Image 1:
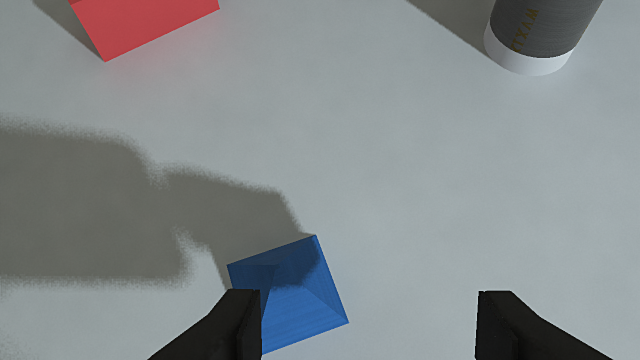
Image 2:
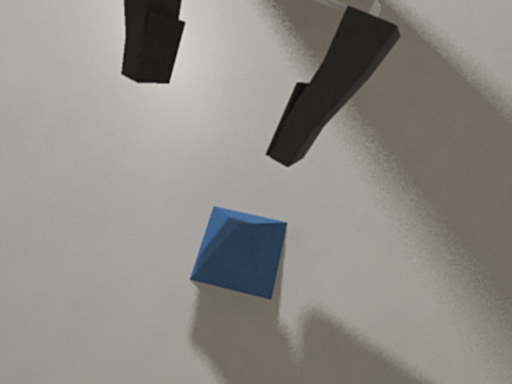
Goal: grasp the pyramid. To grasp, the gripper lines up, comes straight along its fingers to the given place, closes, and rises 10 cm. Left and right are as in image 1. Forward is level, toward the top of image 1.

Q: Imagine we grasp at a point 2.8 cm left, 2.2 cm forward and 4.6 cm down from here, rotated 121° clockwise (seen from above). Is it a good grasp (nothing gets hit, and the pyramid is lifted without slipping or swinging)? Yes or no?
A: No
